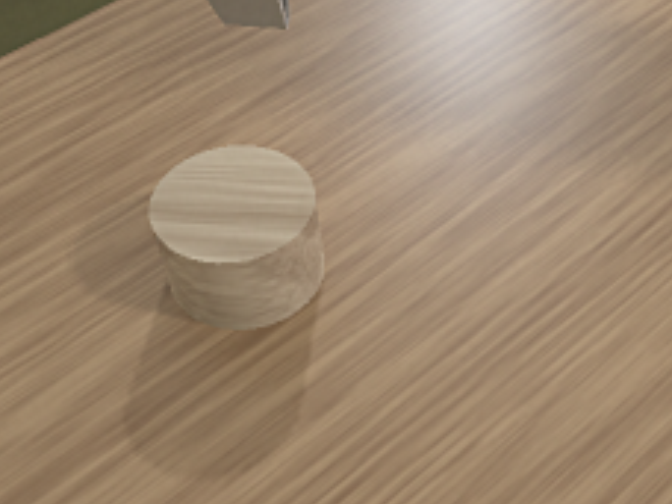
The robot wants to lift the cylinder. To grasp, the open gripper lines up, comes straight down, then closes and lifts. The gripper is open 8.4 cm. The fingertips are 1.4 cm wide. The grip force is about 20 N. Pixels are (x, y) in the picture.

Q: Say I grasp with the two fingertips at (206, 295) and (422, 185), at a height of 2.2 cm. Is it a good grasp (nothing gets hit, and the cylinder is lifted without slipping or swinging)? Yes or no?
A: No
